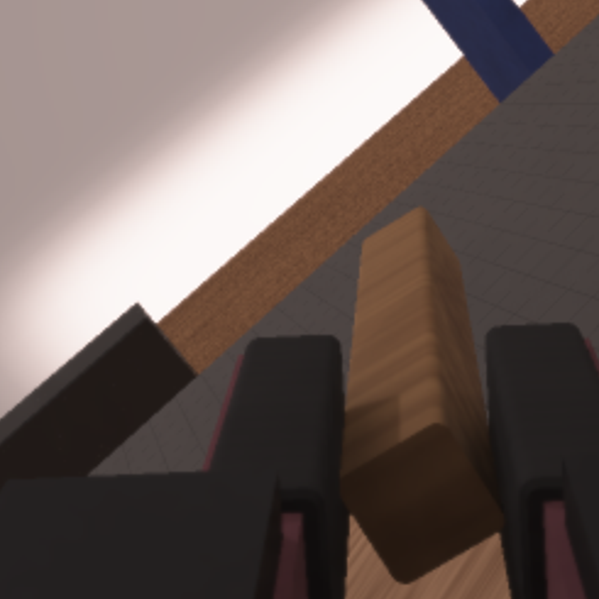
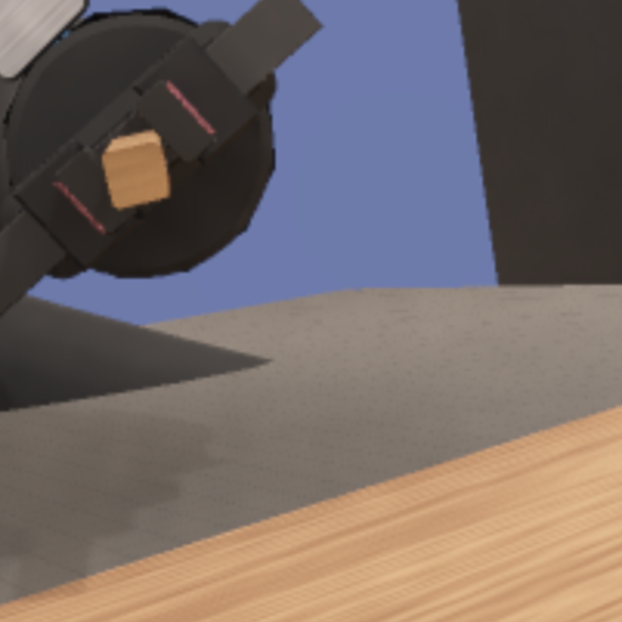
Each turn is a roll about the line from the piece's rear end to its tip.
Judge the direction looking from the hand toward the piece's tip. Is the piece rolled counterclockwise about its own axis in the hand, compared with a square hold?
Yes
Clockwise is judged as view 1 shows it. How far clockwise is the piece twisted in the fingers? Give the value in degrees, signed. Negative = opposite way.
-29
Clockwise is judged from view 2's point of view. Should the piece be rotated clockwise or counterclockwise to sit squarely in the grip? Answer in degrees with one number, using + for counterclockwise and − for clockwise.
+29
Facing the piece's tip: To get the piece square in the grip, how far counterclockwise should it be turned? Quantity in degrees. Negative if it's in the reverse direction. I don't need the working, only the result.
+29
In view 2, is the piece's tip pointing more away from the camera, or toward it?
Toward
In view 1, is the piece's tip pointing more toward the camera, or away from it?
Away
